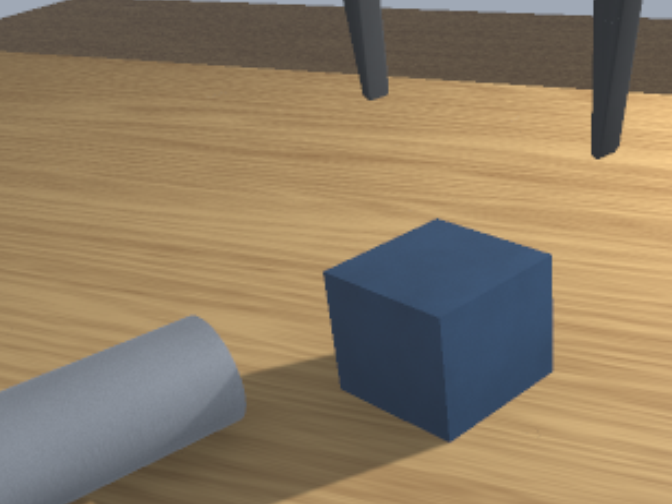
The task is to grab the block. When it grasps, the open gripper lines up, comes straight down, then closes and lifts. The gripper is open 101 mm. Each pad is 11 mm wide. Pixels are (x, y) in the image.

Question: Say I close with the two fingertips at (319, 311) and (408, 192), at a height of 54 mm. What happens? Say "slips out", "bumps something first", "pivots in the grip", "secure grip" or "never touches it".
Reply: never touches it
